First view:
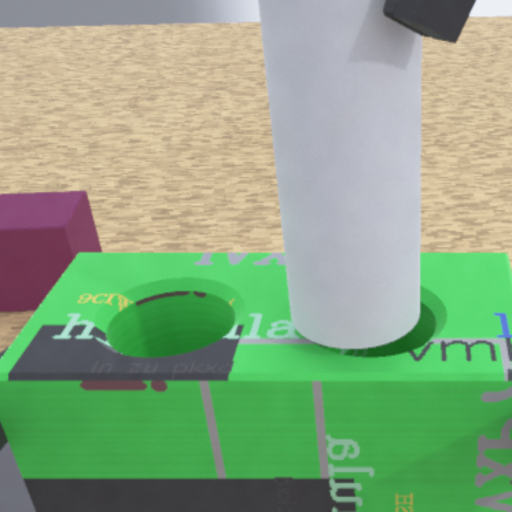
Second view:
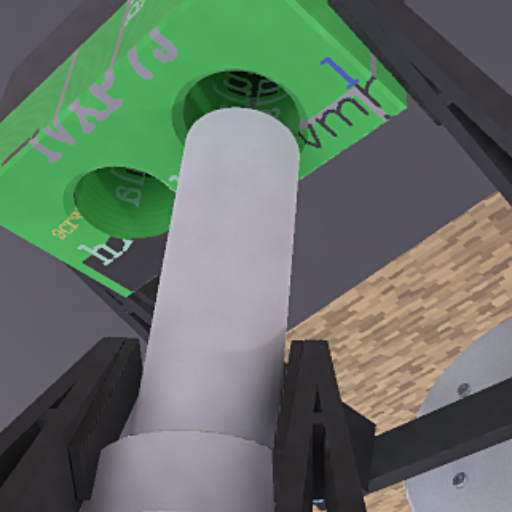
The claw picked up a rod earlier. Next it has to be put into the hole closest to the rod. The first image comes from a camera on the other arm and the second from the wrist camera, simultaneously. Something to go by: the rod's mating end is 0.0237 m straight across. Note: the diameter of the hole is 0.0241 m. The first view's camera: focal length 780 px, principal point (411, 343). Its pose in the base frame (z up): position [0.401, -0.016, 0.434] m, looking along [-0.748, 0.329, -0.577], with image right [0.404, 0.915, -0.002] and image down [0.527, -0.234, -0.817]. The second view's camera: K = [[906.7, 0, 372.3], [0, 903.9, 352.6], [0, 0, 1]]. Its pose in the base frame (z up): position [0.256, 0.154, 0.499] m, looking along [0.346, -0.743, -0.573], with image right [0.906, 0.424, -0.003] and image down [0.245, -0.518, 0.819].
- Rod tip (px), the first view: (355, 311)
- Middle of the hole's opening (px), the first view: (373, 314)
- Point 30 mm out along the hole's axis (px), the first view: (368, 164)
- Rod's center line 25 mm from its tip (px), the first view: (349, 184)
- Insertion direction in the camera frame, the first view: [0.00, 0.82, 0.57]
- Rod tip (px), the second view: (242, 152)
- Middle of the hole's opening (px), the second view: (240, 125)
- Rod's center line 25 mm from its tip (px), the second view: (231, 241)
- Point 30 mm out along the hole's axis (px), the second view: (226, 232)
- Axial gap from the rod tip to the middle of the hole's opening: 2.9 mm
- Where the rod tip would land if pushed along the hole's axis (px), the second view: (244, 143)
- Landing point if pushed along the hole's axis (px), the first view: (356, 325)

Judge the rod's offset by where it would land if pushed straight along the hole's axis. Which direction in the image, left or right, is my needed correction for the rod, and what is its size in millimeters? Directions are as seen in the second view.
Left, 1.2 mm

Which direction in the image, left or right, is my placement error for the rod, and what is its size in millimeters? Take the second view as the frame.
Right, 1.2 mm

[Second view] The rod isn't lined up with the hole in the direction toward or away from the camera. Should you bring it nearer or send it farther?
Nearer
